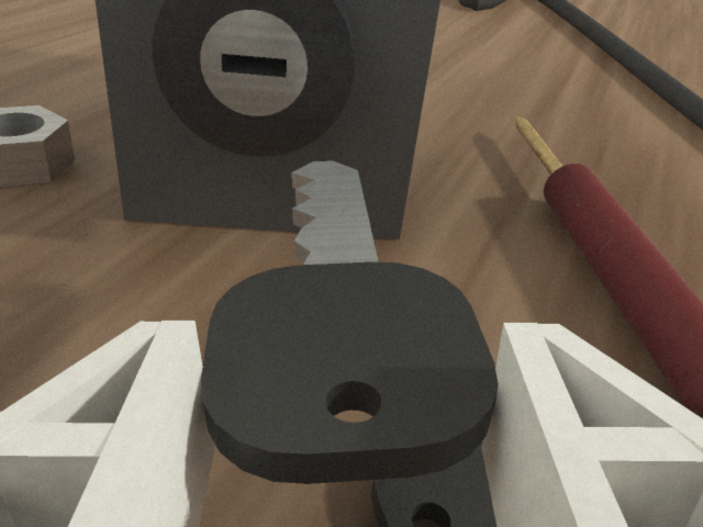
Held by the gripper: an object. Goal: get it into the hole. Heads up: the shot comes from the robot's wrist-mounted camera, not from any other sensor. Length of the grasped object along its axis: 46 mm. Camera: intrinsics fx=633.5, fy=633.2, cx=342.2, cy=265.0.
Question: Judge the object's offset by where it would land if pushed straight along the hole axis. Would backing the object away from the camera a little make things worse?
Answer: Yes
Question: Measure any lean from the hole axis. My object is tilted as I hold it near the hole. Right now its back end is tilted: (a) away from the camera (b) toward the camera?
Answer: b
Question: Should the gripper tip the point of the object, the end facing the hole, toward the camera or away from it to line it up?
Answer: Toward the camera
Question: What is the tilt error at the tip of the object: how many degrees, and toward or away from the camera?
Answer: 3° away from the camera
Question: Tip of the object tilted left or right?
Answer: Left
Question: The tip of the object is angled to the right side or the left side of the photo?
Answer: It is angled to the left side.
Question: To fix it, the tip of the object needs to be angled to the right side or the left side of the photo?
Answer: It needs to be angled to the right side.
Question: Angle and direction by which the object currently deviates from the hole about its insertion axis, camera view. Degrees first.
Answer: 5° counterclockwise
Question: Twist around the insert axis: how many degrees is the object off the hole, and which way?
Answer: 5°, counterclockwise
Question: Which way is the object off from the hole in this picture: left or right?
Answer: right
